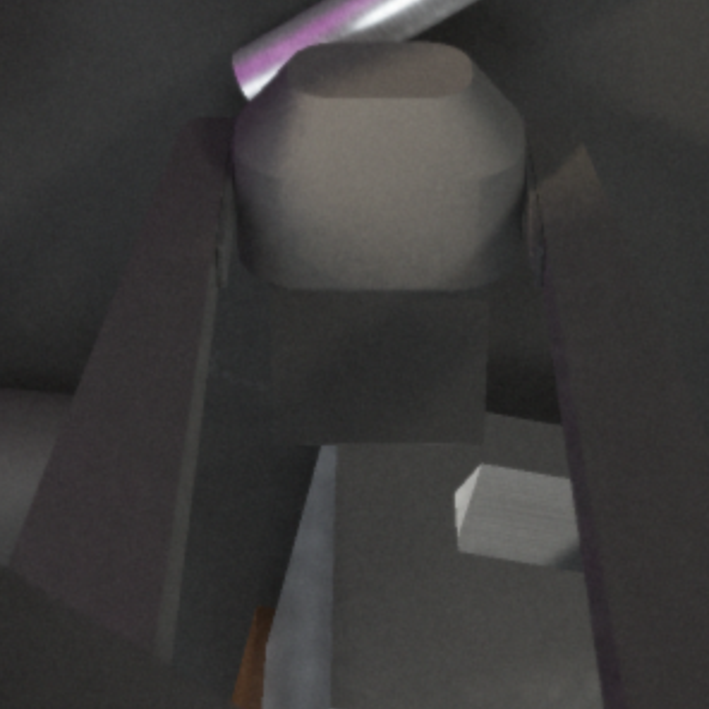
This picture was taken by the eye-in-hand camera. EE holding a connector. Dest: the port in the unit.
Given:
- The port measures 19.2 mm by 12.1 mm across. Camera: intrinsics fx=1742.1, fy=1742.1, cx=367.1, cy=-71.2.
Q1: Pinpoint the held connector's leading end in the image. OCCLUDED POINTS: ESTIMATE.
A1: (378, 403)

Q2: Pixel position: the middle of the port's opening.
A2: (554, 520)

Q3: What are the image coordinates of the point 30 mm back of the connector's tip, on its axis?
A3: (379, 122)

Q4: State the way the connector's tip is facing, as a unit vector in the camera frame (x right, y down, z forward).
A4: [0.00, 0.91, 0.41]

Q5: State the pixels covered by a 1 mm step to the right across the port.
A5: 10.8

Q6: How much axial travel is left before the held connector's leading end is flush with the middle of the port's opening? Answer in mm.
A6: 8.5 mm

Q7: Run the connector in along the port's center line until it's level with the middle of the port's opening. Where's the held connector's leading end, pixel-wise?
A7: (358, 473)

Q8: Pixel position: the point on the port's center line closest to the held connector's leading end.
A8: (578, 451)

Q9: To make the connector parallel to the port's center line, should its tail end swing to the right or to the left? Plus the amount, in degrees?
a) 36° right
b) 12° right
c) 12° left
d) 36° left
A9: b

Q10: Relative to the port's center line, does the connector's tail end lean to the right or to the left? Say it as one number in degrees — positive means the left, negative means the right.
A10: 12

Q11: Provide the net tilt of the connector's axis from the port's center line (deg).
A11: 13°
